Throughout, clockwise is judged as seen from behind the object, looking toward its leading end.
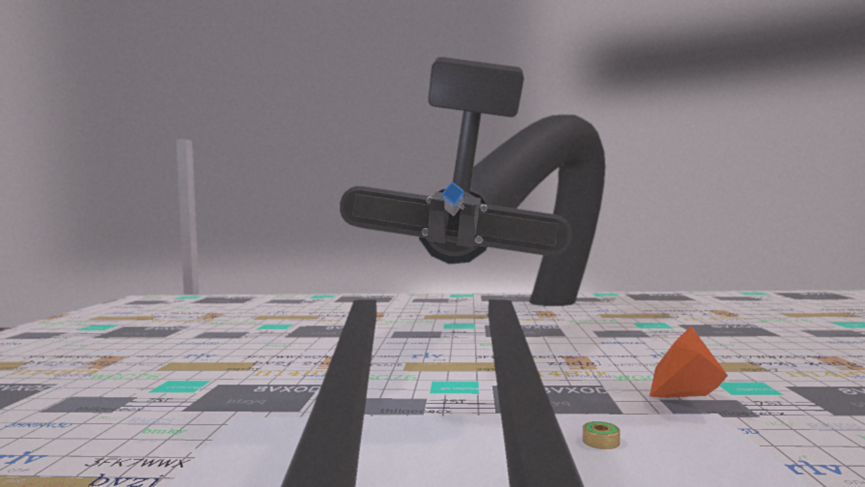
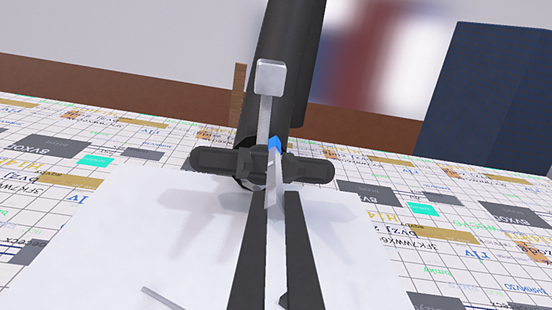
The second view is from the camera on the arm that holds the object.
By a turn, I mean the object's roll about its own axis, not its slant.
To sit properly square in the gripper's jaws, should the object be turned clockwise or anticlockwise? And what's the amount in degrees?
clockwise, 30 degrees

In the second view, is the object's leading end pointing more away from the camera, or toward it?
away
